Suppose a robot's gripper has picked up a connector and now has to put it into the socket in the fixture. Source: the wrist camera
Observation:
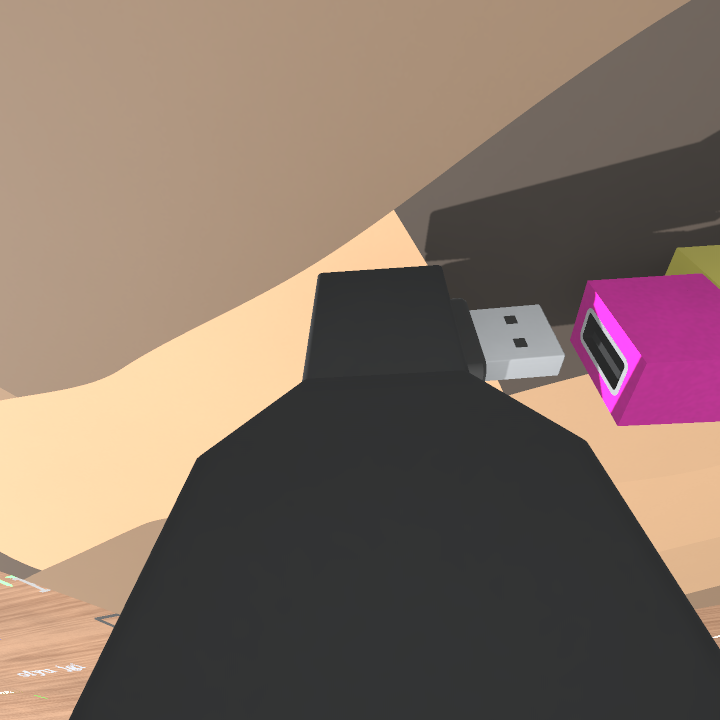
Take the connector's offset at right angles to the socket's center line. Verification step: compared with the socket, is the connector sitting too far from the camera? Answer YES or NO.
YES
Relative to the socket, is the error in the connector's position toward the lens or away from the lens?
Away from the lens
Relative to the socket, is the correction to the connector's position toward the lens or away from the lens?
Toward the lens
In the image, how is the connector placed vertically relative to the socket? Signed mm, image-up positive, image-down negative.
+2 mm
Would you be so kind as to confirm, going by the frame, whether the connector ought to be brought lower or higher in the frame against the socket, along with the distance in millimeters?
Lower, 2 mm
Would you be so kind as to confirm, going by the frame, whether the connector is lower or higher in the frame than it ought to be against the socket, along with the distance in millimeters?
Higher, 2 mm
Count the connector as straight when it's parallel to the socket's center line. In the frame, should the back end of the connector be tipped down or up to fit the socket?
up
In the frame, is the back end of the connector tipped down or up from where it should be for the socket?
down
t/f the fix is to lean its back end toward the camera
false
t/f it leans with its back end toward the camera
true
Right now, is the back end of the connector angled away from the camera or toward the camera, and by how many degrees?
Toward the camera, 2 degrees
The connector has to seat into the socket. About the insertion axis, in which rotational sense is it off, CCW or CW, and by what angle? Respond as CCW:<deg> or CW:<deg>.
CW:5
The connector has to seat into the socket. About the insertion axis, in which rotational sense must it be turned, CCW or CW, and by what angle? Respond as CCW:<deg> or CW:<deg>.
CCW:5
